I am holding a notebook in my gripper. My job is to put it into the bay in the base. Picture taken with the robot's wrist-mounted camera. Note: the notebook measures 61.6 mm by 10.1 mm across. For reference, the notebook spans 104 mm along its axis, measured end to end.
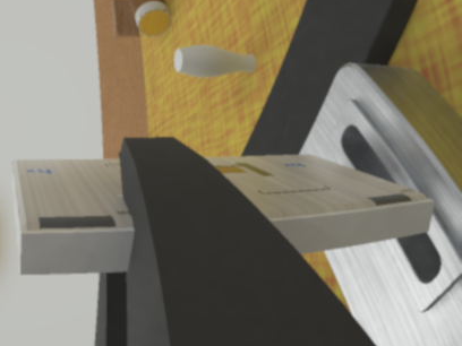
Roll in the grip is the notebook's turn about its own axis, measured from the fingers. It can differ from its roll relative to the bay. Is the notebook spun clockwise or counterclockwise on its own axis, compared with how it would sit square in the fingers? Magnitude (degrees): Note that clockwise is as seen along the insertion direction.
Counterclockwise, 32.0°

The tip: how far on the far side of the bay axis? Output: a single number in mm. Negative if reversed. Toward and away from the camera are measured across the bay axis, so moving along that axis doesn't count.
1

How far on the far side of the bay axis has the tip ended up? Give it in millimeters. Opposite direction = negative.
1

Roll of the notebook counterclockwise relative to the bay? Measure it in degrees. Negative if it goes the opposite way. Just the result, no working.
32.0
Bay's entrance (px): (387, 197)
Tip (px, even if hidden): (359, 187)
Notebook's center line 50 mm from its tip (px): (222, 197)
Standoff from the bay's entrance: 13 mm
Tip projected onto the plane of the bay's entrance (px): (386, 184)
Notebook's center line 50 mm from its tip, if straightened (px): (222, 197)
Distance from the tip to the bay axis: 4 mm
